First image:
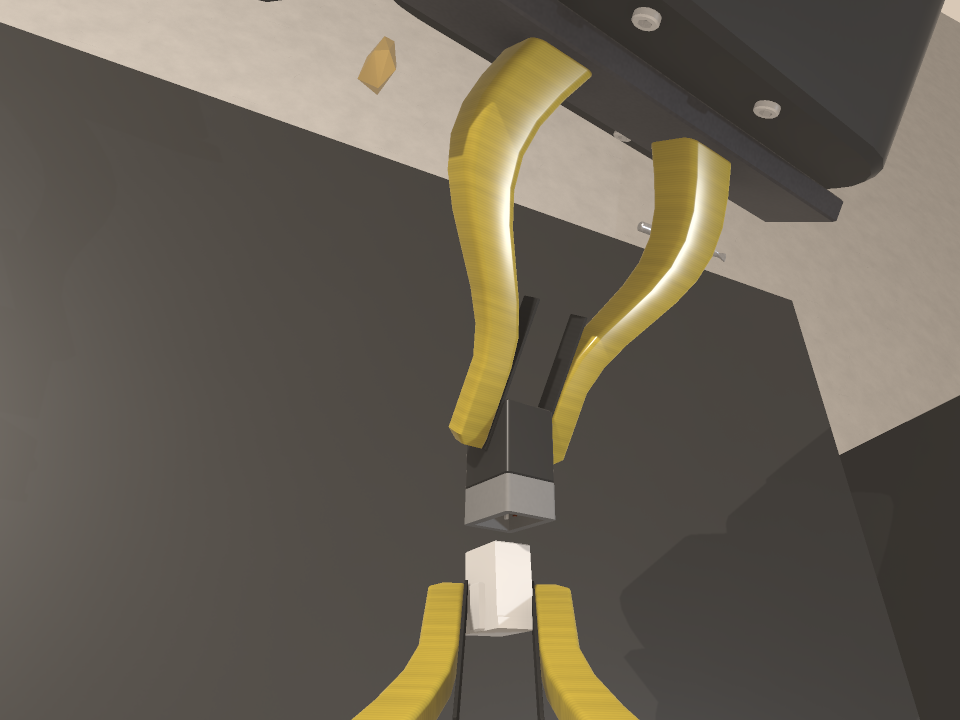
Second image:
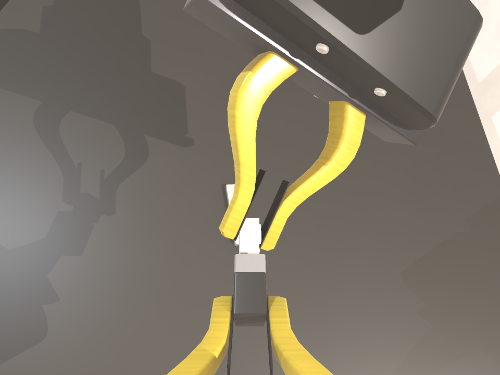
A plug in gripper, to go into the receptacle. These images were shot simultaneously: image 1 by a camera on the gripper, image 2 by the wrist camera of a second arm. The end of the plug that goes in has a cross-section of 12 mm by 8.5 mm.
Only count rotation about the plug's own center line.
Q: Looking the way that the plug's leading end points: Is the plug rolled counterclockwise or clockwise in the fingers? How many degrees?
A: Clockwise, 32 degrees
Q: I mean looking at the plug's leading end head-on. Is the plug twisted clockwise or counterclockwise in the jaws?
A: Counterclockwise
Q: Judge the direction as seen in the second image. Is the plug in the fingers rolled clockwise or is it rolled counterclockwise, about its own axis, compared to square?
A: Counterclockwise
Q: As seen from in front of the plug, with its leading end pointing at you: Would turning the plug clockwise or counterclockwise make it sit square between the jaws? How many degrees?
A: Clockwise, 32 degrees
